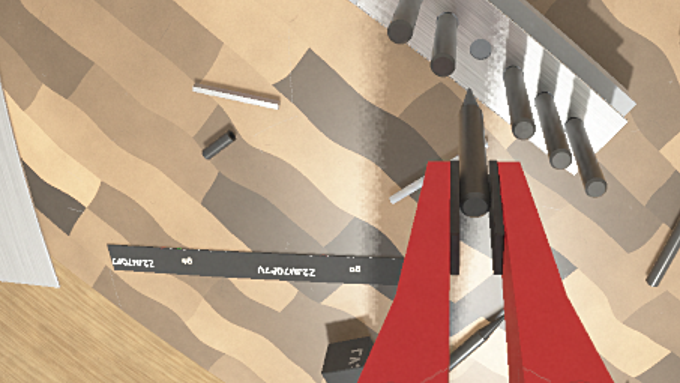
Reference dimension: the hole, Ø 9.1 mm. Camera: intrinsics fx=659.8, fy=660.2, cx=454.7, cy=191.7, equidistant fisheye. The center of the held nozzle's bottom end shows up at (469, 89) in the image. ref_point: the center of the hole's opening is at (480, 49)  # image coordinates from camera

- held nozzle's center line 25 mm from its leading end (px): (470, 121)
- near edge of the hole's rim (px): (480, 38)
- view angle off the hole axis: 17 degrees
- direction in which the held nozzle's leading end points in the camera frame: [0.00, -0.55, 0.84]
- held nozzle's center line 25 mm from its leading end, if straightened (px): (469, 116)
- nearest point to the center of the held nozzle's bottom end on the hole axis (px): (482, 76)
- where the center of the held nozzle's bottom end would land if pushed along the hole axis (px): (468, 61)
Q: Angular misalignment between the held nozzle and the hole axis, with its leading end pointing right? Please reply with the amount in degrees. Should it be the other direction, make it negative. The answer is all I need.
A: -1
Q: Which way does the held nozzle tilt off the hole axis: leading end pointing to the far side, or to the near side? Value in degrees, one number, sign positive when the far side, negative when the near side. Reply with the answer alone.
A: -4
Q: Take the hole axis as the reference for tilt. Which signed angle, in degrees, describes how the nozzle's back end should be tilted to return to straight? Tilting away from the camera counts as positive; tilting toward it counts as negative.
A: -4°
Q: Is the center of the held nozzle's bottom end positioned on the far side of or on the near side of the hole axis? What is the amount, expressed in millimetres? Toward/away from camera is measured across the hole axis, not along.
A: 5 mm to the far side
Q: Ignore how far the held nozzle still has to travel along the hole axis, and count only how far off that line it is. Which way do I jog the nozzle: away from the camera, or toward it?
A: toward
